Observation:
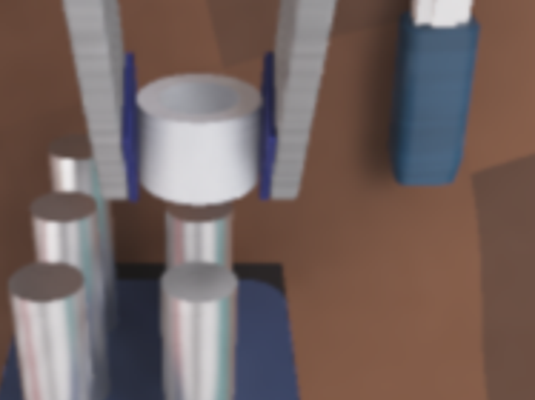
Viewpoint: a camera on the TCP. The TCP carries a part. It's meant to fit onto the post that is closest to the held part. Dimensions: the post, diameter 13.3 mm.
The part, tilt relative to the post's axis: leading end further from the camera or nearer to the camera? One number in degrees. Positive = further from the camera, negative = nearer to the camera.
0

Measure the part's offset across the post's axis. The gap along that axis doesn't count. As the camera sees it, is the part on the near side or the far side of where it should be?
the near side

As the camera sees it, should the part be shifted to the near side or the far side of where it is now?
the far side
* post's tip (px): [199, 206]
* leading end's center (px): [198, 175]
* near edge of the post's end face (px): [199, 223]
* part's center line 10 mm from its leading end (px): [199, 126]
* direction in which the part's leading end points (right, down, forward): [0.01, 0.82, 0.57]
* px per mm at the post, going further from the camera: 2.5
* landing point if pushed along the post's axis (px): [198, 223]
